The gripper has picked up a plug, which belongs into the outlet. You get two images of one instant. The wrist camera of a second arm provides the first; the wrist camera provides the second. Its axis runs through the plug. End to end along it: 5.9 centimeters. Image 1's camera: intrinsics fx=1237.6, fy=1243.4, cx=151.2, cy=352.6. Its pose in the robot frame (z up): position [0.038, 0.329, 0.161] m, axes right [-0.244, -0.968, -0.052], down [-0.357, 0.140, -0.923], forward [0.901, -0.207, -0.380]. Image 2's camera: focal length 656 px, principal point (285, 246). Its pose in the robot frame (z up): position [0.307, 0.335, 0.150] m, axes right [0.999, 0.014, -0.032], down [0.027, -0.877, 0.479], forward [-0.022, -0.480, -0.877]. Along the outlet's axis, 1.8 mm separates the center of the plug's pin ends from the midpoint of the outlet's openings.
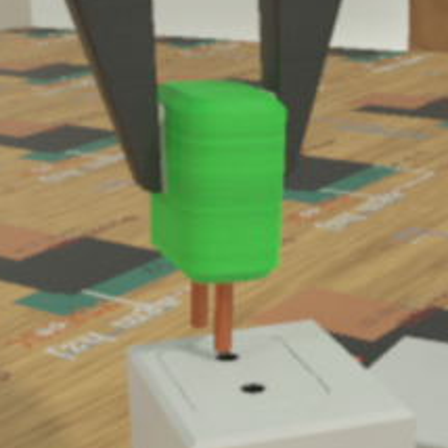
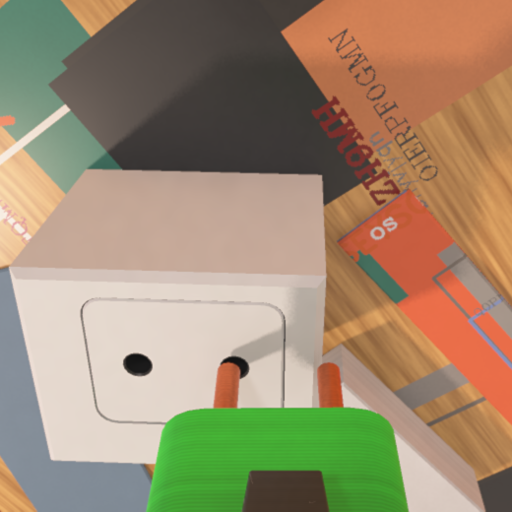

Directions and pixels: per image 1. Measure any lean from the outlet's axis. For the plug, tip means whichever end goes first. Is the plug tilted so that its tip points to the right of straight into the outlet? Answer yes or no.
no
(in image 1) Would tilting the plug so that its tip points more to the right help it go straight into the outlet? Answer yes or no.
yes
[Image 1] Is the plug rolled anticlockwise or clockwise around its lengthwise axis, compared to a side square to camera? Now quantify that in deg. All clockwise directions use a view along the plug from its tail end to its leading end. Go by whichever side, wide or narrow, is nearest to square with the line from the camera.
anticlockwise, 18°
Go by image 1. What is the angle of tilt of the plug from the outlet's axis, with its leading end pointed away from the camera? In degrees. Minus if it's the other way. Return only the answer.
-3
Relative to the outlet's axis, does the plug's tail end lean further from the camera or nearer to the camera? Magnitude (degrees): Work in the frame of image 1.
further, 3°
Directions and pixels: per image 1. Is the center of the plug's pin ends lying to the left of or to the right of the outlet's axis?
left
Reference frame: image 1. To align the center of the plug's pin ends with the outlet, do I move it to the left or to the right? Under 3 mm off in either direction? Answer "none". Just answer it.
right
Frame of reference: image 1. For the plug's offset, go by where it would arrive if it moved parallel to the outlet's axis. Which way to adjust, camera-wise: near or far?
Near.
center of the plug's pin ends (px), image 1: (210, 338)
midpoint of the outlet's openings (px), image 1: (239, 372)
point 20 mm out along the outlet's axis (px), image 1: (237, 289)
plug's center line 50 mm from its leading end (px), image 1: (215, 127)
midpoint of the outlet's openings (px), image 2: (186, 366)
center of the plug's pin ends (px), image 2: (278, 369)
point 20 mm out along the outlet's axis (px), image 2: (166, 442)
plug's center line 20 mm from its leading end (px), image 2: (278, 453)
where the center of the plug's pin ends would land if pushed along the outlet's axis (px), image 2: (278, 363)
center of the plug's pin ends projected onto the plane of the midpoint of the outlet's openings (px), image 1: (210, 345)
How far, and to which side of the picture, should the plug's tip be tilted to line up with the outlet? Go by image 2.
3° to the right
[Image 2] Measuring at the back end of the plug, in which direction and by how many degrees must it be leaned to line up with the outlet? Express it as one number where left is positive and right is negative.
+3°
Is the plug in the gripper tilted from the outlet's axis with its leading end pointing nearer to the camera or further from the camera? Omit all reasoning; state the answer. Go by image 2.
nearer
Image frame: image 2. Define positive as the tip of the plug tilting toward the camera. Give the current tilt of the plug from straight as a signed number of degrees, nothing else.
4
